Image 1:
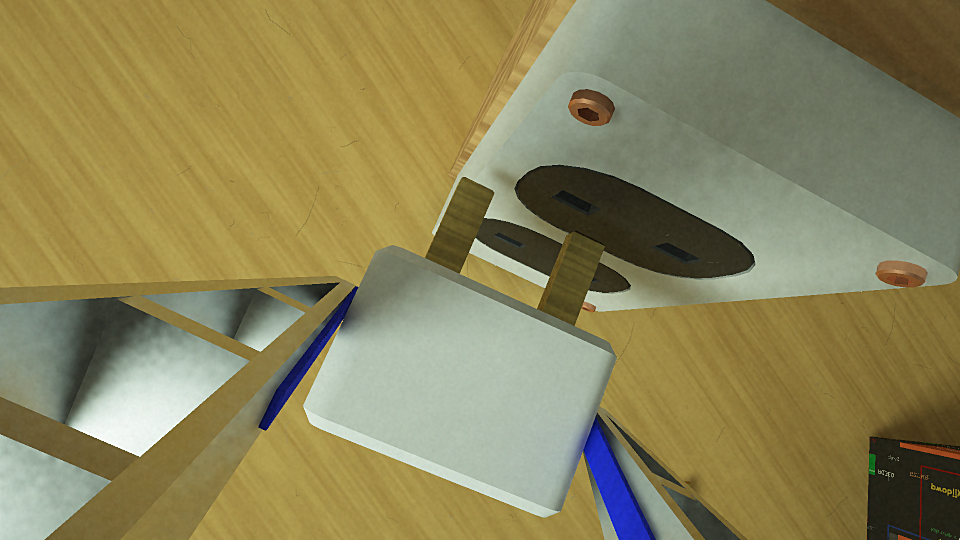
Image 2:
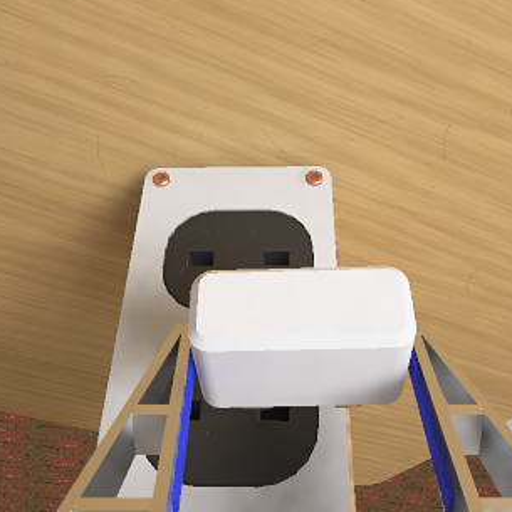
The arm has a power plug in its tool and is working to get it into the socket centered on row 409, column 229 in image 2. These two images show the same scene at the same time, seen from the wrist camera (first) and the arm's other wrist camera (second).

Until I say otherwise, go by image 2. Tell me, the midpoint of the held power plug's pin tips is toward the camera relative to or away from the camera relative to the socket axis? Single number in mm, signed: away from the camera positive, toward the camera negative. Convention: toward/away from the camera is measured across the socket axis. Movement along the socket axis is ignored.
-2.0

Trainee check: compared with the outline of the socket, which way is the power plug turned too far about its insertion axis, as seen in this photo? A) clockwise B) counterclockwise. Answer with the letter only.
B

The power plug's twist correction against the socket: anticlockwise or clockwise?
The twist correction is clockwise.

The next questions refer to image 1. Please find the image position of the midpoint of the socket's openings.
[627, 228]

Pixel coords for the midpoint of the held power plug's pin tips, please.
[532, 212]

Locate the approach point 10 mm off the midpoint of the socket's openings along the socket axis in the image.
[608, 277]

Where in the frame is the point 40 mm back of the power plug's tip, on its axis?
[443, 426]

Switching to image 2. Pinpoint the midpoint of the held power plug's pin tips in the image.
[301, 400]

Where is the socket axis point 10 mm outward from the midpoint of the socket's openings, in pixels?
[226, 392]

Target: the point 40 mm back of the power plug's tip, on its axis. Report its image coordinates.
[300, 318]

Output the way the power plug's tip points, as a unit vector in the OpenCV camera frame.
[0.05, 0.71, 0.71]

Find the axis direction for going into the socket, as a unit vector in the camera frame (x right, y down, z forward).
[0.05, 0.71, 0.71]

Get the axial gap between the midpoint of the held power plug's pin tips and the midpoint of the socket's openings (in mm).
5.2 mm

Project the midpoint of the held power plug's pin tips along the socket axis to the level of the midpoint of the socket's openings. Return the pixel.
[301, 409]

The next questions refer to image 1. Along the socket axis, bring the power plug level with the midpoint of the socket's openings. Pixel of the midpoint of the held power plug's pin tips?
[543, 187]
